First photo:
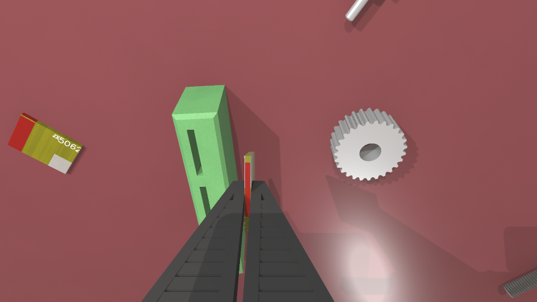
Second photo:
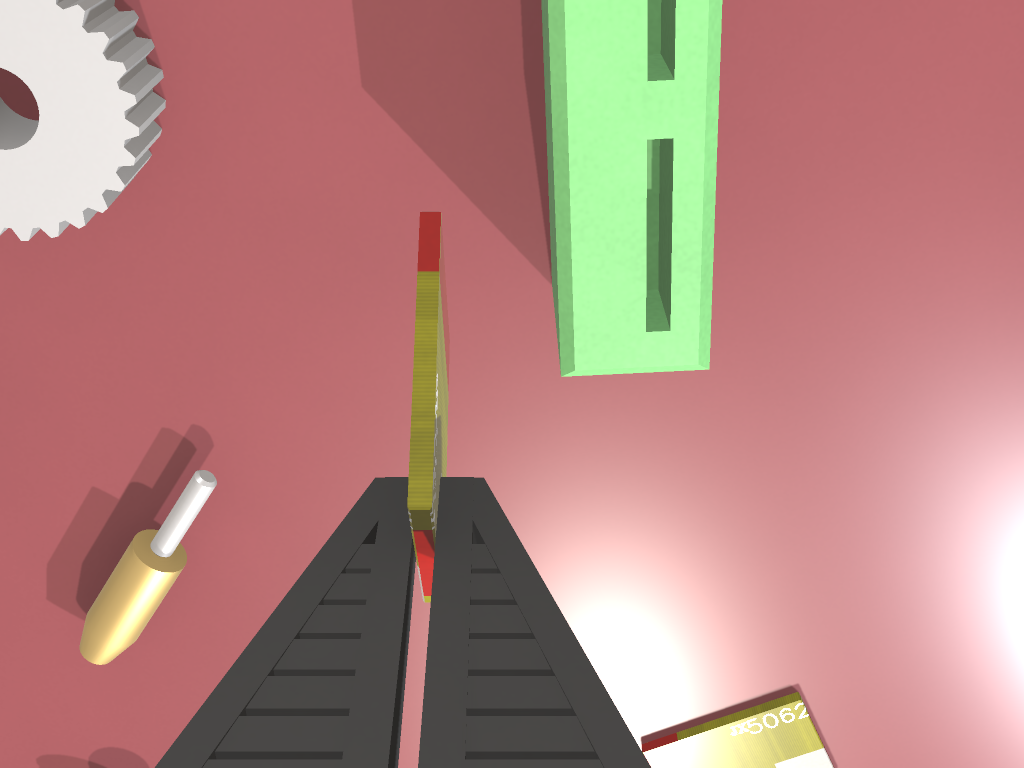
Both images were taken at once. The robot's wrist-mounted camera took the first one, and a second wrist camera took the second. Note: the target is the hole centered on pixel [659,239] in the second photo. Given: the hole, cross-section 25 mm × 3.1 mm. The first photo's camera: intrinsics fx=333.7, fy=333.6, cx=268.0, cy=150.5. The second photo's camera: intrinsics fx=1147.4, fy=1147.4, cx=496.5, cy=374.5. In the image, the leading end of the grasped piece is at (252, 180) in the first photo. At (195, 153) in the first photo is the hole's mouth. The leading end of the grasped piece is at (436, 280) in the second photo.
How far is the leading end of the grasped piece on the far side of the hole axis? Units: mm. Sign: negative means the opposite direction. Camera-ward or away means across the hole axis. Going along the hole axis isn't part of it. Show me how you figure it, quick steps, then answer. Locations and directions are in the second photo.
The second photo: leading end at (436, 280), hole at (659, 239)
The first photo: leading end at (252, 180), hole at (195, 153)
Let g be the gap along the axis, d the offset away from the second photo's camera, and s the offset to the right in the second photo
s ≈ -25.8 mm
In the second photo it looks -3.6 mm out along the axis: 0.39 g + 0.9 d + 0.21 s = -3.6
In the first photo it looks 3.7 mm out along the axis: 0.59 g - 0.71 d + 0.38 s = 3.7
Solving: g = 16.6 mm, d = -5.2 mm
Answer: -5.2
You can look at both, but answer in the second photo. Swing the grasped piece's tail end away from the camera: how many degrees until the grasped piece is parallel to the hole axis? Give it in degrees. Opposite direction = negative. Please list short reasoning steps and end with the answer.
Leading end at (436, 280)
30 mm back along its center line: (427, 540)
If it were straight, that would be at (418, 422)
The difference has a component of 145.0 px away from the camera
At about 9.37 px/mm, that's 145.0 / 9.37 = 15.5 mm
Its tail end leans asin(15.5 / 30) = 31° that way, so its leading end points towards the camera
Answer: -31
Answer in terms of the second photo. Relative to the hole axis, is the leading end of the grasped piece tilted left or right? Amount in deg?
4 degrees right
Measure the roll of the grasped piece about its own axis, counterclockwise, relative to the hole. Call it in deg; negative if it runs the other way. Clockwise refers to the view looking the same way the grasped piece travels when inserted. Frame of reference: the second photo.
-3
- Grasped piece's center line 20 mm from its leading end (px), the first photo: (249, 187)
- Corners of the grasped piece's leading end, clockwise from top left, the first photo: (249, 151), (255, 151), (255, 209), (250, 209)
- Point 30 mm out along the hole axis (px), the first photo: (181, 198)
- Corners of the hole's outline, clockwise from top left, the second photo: (647, 139), (673, 138), (670, 330), (646, 332)
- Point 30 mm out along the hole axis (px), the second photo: (696, 352)
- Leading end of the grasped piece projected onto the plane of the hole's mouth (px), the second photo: (442, 224)
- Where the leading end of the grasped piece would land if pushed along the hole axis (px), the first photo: (253, 157)
